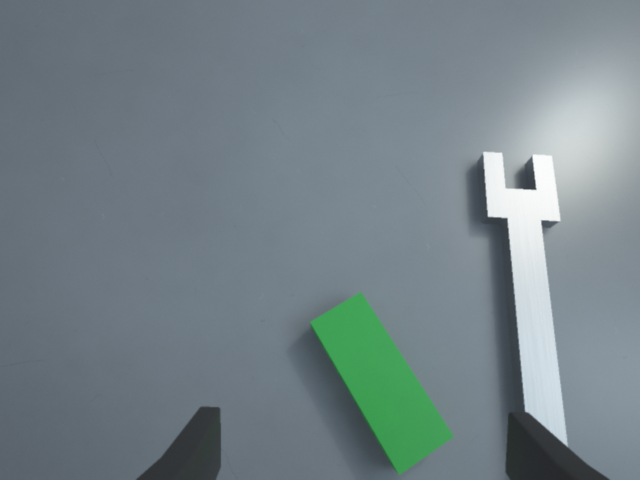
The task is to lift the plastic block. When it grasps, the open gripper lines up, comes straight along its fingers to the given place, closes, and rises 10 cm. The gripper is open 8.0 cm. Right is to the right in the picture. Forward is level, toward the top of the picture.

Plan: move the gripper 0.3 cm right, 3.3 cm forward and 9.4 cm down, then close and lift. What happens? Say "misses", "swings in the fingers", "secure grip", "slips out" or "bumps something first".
secure grip

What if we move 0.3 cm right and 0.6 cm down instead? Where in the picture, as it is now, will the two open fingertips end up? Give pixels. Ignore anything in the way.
(235, 436) and (509, 441)

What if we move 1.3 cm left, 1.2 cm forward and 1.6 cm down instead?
(194, 391) and (440, 395)

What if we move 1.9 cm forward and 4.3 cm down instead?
(249, 372) and (453, 375)

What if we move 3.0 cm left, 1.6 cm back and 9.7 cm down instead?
(202, 454) and (366, 457)

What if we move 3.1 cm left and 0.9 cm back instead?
(107, 472) and (399, 478)

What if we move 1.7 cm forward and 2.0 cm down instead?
(238, 376) and (473, 380)
